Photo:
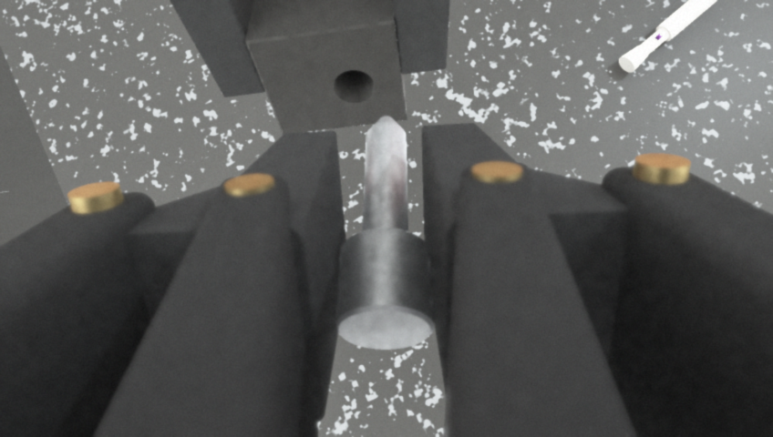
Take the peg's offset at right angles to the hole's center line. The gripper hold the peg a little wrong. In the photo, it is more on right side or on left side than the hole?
Right side
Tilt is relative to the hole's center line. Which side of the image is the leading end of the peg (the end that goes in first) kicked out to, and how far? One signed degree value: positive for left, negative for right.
-2°
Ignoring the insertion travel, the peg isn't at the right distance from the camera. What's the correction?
Bring it closer to the camera.
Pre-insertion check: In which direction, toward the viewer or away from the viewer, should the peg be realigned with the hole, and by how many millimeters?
Toward the viewer, 0.6 mm
